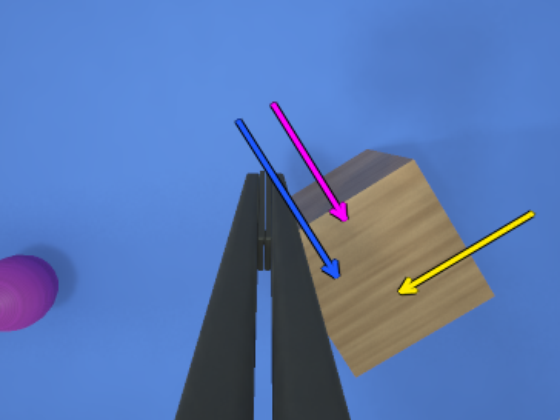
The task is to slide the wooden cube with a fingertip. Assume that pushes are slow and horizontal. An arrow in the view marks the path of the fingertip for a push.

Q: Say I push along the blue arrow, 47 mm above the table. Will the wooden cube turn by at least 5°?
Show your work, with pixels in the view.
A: The push goes from [238, 121] to [336, 275].
In the view, it goes mostly down.
The center of mass is at [362, 245]. Projected to the push's height, it's at [374, 259].
The push's line passes left of the center of mass.
Pushing down, left of the center of mass, turns it counterclockwise.
Answer: Yes
